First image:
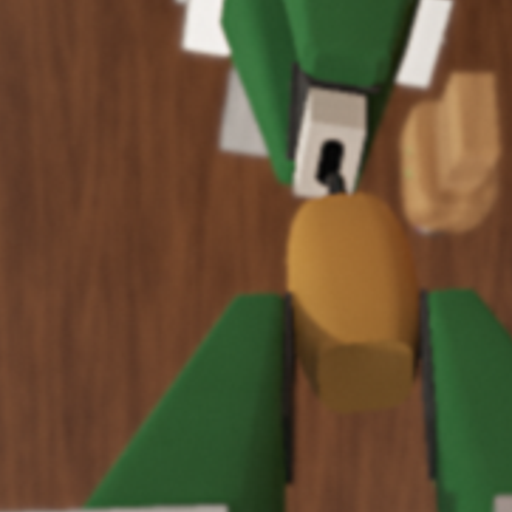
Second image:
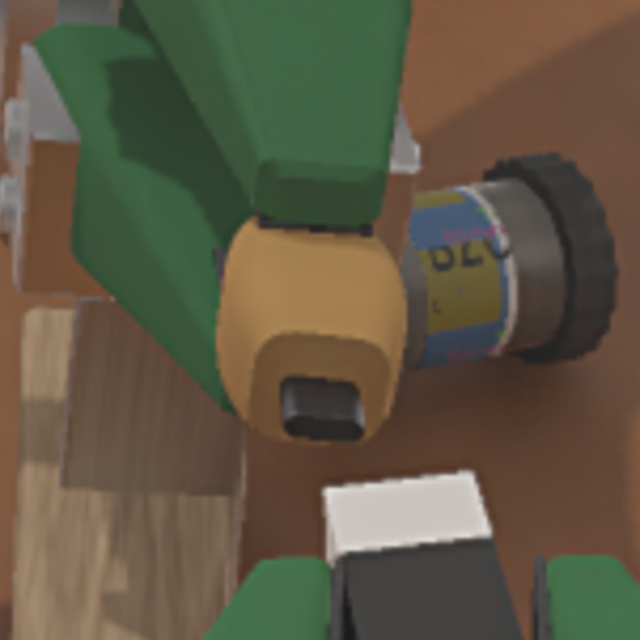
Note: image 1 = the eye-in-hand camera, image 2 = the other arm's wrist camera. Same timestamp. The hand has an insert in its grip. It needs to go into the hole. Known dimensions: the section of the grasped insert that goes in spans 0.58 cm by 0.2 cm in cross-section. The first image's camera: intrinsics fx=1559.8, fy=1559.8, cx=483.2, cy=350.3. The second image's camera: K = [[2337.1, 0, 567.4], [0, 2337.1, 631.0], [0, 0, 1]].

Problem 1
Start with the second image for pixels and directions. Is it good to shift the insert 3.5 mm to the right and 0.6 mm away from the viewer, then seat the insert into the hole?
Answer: No. Swing the insert's tail end 3° to the left and 7° toward the viewer, pivoting on its tip. Roll it 11° clockwise, as seen from its tail end. Then make that move, and guide it straight in.

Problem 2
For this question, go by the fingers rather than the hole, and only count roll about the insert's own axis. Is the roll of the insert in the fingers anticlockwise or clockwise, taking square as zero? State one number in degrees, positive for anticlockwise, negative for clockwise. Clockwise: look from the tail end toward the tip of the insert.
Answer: 0
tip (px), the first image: x=336, y=193
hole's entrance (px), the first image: x=330, y=162
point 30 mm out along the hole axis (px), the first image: x=331, y=344
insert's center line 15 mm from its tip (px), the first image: x=352, y=295
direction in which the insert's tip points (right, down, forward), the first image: [-0.17, -0.73, 0.66]
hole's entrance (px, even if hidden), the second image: x=399, y=516
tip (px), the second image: x=324, y=429
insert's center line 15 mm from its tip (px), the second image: x=311, y=328
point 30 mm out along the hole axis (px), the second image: x=334, y=271
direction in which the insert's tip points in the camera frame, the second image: [0.15, 0.57, -0.81]
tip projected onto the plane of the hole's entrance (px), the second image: x=346, y=522
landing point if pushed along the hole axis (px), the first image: x=335, y=136

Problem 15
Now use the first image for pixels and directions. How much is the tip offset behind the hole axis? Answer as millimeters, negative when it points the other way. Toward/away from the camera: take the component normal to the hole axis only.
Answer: -3.5

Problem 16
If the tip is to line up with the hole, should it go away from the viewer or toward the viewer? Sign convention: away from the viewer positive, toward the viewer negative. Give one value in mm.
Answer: +3.5
